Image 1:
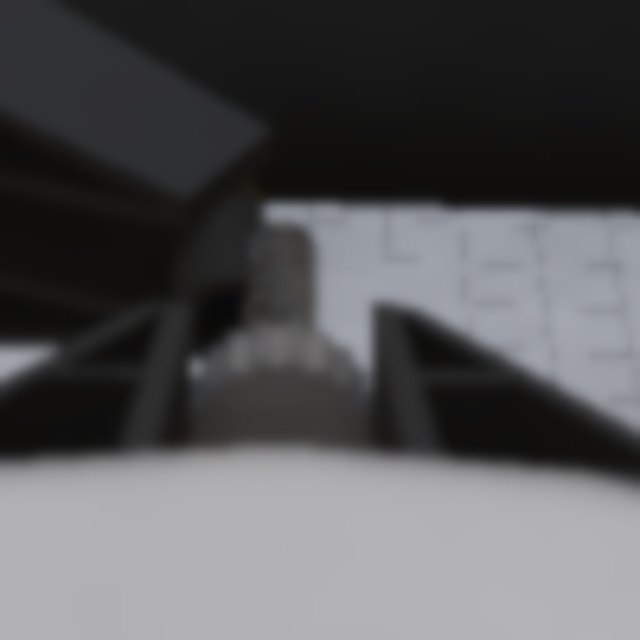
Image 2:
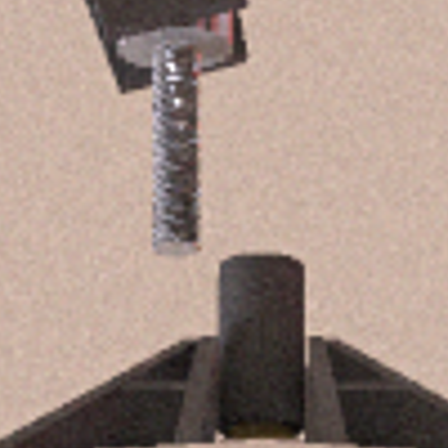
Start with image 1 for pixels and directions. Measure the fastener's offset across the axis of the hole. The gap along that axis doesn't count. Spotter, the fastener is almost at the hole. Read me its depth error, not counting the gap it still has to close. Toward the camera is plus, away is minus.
+9 mm
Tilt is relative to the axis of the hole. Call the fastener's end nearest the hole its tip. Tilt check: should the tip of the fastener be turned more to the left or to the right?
left
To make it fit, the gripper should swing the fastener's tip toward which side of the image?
Left
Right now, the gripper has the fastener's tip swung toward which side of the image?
Right
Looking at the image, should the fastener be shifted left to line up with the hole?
Yes
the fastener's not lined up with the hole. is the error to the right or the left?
to the right
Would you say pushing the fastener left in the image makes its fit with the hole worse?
No
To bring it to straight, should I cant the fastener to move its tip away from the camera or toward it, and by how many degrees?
Tip toward the camera, 2.2°
